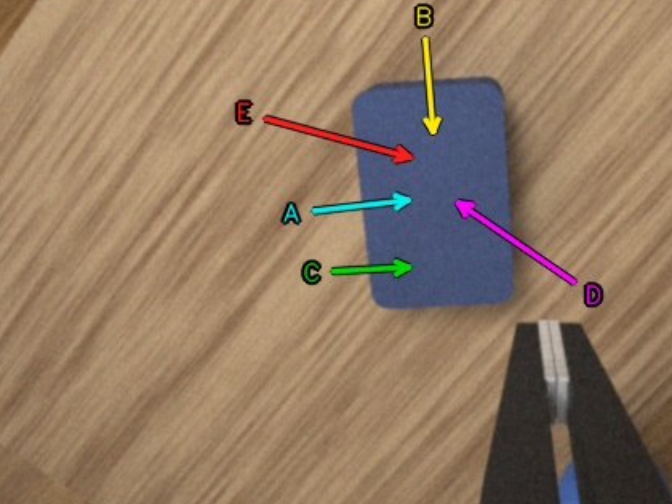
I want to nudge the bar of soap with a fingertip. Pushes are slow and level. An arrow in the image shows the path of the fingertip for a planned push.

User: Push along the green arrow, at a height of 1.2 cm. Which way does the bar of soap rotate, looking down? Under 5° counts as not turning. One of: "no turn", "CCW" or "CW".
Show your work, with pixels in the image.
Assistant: The push goes from [333, 271] to [408, 267].
In the image, it goes mostly right.
The center of mass is at [437, 191].
The push's line passes below the center of mass.
Pushing right, below the center of mass, turns it counterclockwise.
Answer: CCW
